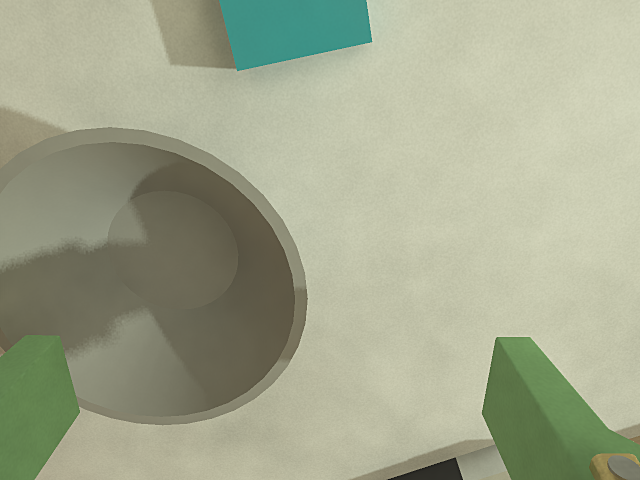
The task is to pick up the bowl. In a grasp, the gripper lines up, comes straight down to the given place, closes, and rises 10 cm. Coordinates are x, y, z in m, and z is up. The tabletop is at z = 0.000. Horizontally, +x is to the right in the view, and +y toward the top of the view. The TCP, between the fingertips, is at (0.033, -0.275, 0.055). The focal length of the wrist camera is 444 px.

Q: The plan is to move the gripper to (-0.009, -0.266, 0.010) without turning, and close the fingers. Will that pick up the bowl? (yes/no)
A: yes
